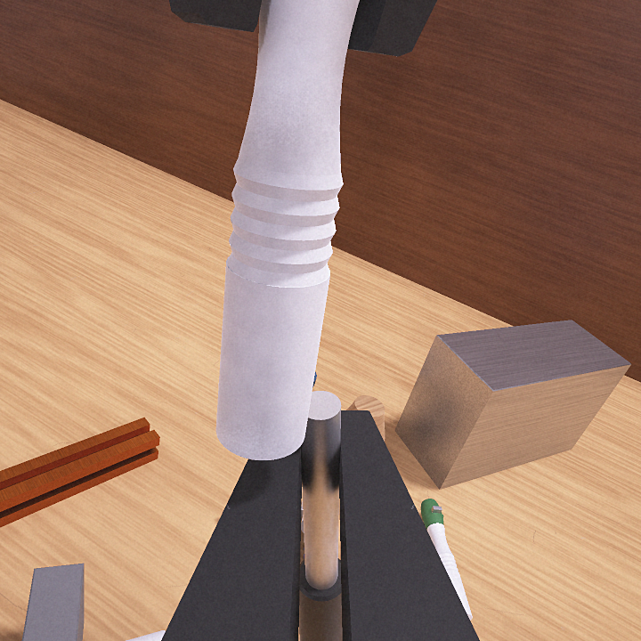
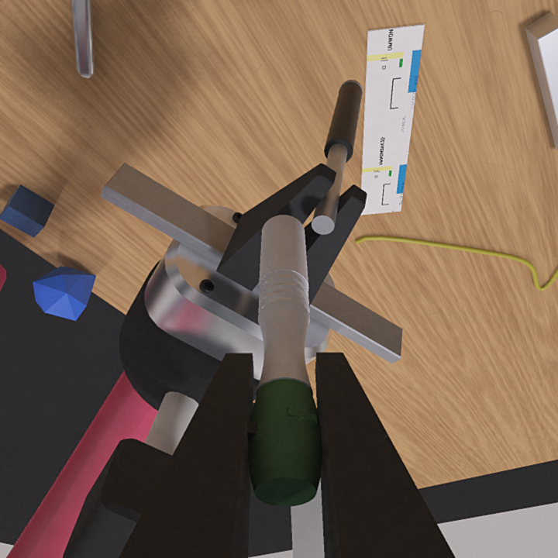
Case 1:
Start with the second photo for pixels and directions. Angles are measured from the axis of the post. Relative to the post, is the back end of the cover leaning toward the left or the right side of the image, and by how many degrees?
Toward the right side, 10 degrees
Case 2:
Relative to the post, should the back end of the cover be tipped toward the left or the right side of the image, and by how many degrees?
Toward the left side, 10 degrees
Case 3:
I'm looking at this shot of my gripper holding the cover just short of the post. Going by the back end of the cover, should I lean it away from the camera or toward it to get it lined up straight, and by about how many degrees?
Away from the camera, 4°
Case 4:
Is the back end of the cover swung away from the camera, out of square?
No
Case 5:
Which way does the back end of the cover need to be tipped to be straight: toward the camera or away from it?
The back end needs to be tipped away from the camera.
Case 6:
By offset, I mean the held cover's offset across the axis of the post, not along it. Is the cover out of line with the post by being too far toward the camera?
No
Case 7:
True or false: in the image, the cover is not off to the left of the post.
False
